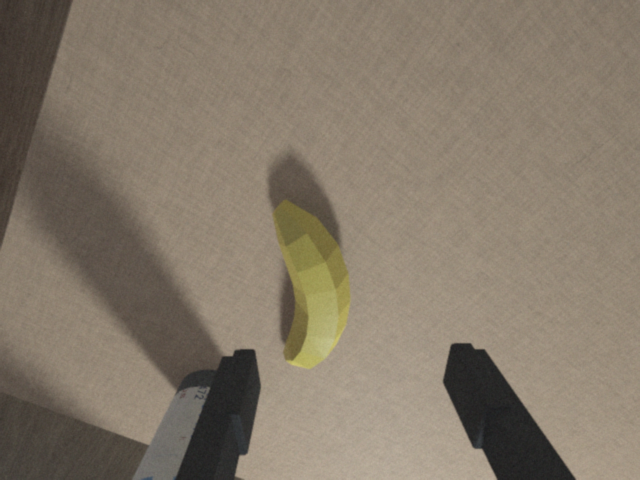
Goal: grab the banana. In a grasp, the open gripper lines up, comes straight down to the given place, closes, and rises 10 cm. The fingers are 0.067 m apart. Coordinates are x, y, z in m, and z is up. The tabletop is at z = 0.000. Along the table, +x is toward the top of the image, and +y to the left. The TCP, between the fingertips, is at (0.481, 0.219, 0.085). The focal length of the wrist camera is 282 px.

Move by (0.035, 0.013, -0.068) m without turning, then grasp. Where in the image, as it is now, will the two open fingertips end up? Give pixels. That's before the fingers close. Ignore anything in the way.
(251, 213) and (378, 209)

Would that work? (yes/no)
no
